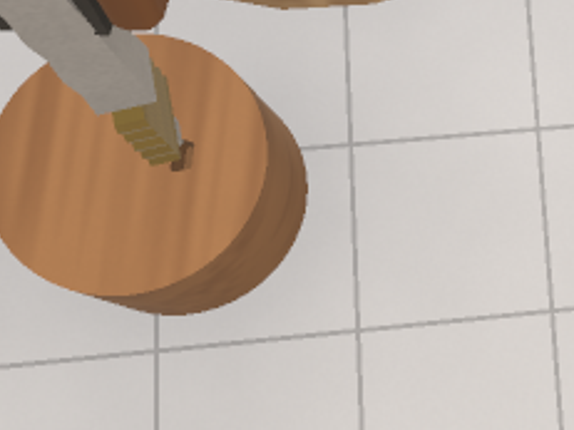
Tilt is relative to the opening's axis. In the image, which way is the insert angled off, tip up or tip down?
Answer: Tip down
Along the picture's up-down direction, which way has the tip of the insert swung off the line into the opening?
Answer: Downward
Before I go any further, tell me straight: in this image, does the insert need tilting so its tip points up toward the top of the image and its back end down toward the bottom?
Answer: Yes
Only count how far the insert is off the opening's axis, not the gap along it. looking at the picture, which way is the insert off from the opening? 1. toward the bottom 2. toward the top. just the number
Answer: 1
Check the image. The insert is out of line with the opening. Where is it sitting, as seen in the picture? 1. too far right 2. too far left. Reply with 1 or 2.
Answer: 1
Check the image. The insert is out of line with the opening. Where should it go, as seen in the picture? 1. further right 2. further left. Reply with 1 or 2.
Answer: 2
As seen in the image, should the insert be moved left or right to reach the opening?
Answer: Left
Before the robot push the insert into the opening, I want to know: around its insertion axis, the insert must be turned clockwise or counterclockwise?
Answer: Clockwise
